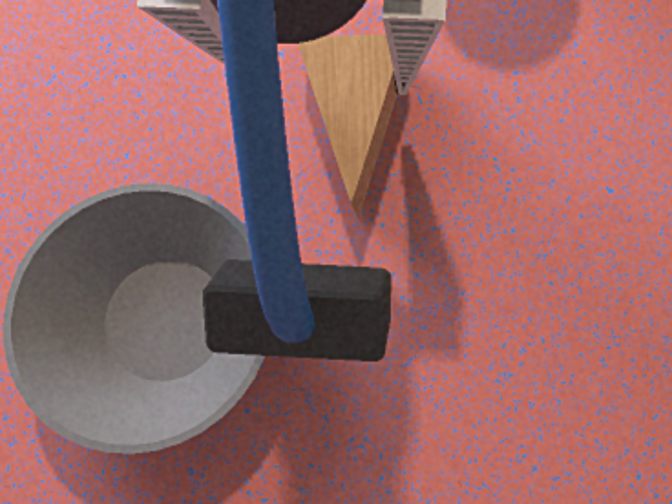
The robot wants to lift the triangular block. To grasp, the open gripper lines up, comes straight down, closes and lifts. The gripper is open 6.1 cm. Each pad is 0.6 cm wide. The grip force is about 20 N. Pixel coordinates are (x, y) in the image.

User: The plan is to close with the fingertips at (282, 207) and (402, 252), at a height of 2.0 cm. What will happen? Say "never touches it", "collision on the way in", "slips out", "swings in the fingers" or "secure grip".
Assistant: never touches it
